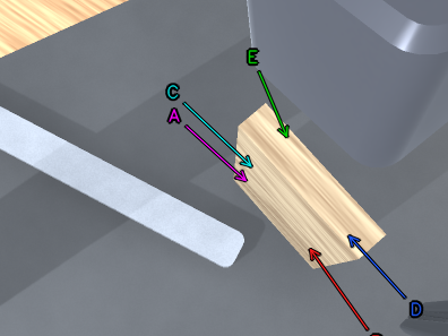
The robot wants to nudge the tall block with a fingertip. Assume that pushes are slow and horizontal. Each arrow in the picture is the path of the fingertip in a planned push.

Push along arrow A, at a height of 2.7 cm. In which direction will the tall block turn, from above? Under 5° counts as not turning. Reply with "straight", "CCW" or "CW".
straight
